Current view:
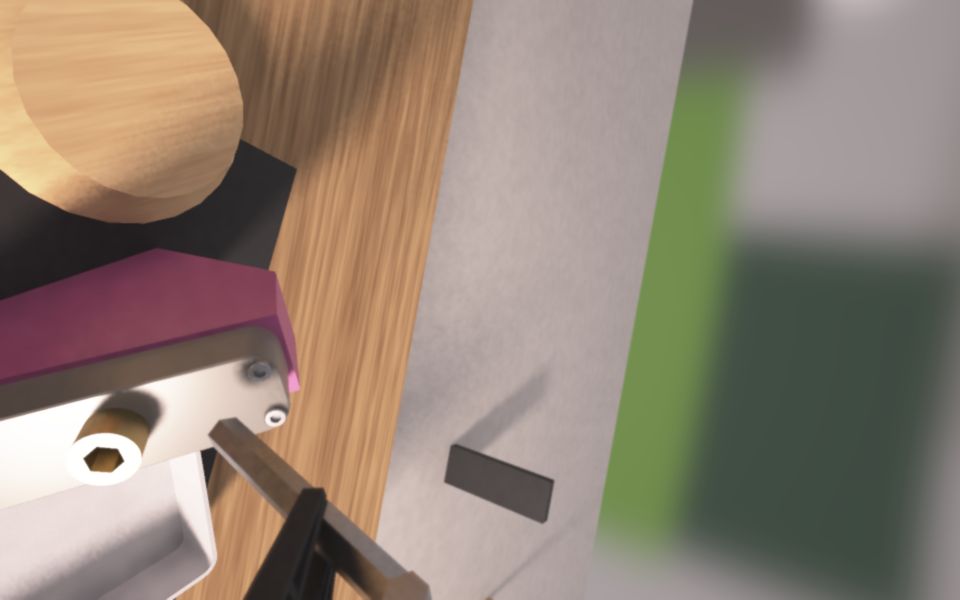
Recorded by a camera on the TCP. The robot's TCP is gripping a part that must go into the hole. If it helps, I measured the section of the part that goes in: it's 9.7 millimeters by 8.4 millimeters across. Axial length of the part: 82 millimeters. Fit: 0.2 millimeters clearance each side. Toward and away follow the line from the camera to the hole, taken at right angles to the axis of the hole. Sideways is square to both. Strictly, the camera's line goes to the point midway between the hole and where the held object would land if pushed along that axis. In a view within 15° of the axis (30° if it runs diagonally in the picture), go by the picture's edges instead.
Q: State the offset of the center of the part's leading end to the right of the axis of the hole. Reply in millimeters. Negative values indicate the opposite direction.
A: +26.6

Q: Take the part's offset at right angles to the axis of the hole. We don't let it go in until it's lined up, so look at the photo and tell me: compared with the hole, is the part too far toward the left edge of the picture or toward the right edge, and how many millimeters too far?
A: Toward the right edge, 26.6 mm

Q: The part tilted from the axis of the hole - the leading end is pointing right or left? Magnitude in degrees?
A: 28° left

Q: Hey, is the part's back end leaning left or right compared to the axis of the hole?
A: right

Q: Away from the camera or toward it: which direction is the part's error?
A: Toward the camera.

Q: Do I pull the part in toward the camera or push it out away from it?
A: Push it out away from the camera, 16.1 mm.
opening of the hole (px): [104, 459]
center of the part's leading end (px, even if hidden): [223, 430]
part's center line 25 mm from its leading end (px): [270, 475]
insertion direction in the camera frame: [-0.36, -0.38, 0.85]
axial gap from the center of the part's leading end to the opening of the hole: 3.5 mm
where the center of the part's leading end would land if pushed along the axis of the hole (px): [224, 423]
